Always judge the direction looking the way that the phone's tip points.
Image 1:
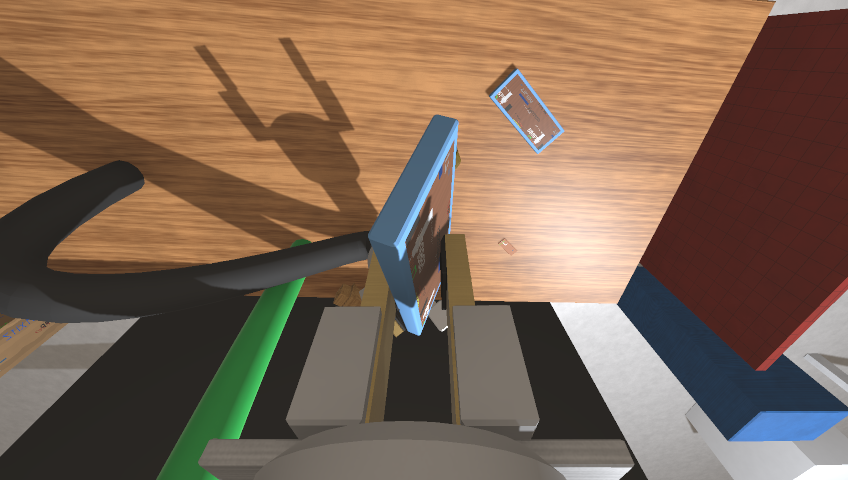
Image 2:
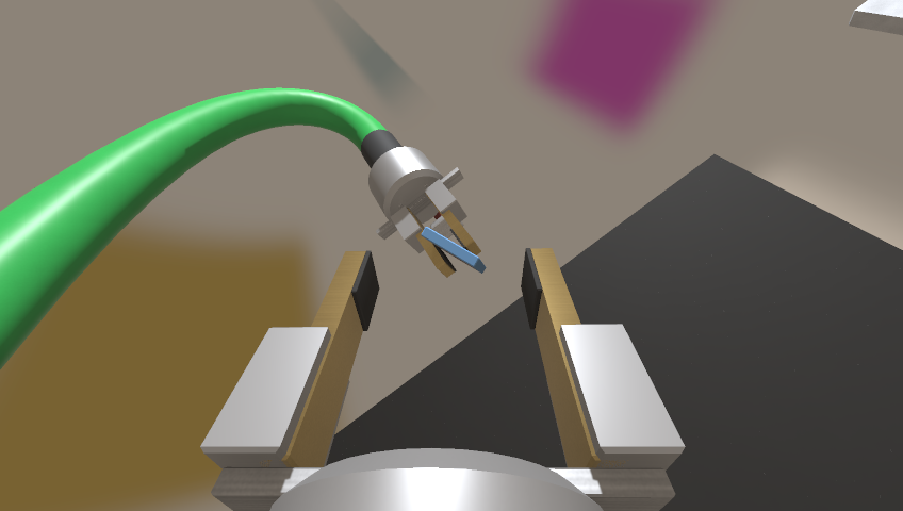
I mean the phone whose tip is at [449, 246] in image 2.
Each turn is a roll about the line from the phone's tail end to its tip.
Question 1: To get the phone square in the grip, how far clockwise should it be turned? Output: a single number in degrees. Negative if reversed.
-22
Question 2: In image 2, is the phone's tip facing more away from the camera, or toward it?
Toward
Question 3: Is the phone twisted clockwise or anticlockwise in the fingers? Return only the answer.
Clockwise
